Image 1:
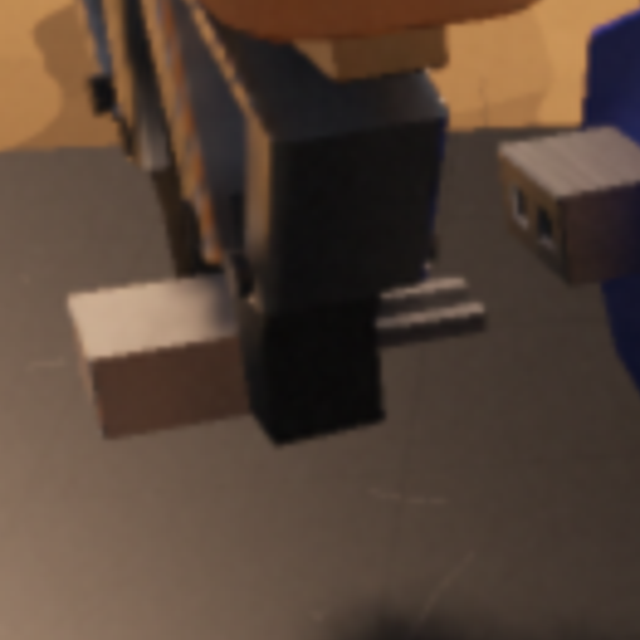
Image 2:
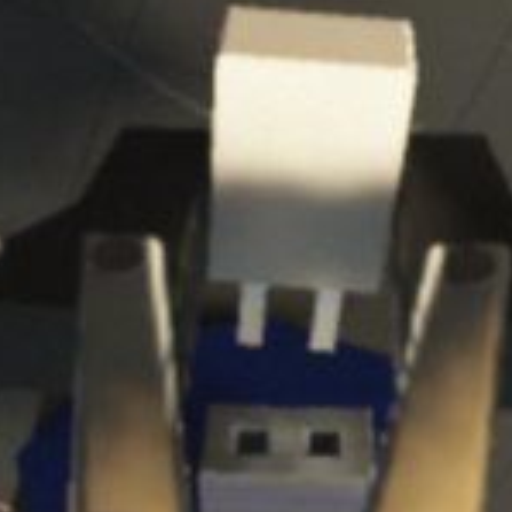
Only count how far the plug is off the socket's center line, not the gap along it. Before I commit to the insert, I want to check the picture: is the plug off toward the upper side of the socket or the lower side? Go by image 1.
It's off toward the lower side in the picture.

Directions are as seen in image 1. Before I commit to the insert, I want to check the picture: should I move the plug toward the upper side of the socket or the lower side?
Move it toward the upper side in the picture.

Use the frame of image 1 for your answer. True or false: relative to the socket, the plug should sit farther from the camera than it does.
False

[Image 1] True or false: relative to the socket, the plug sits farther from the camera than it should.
True

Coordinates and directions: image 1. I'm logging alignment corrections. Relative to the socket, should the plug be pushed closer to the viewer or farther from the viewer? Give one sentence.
It should be pushed closer to the viewer.

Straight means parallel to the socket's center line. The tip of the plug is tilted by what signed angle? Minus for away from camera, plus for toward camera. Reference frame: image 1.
+3.6°

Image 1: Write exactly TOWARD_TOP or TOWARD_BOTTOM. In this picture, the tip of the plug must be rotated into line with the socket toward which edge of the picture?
TOWARD_TOP

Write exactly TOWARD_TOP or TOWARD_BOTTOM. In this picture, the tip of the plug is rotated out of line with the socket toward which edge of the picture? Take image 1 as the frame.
TOWARD_BOTTOM
